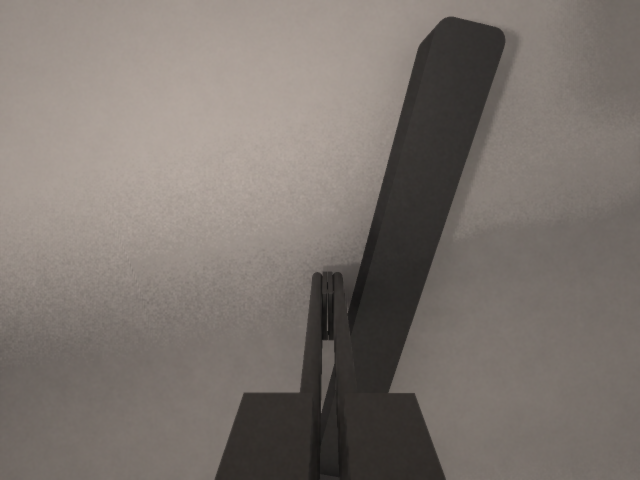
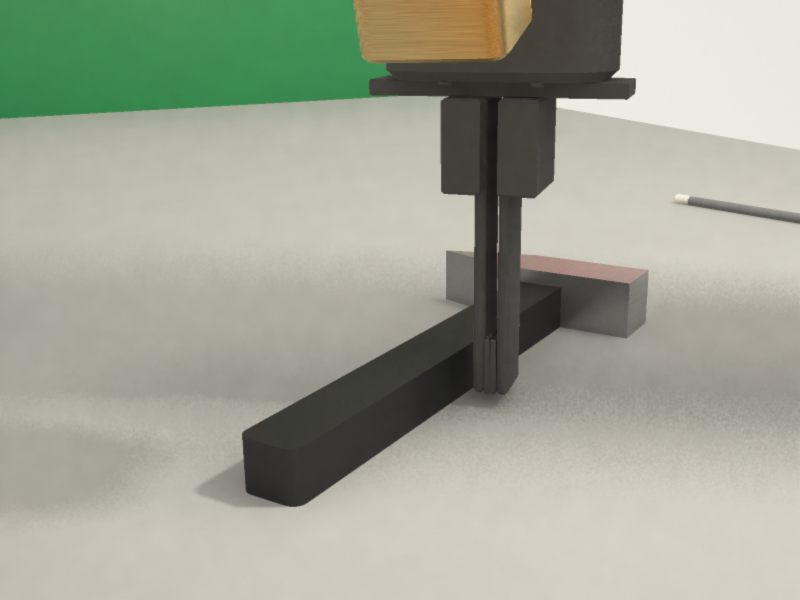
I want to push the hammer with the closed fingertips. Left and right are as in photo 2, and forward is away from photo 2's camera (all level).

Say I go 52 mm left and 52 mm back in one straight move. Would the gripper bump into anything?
Yes
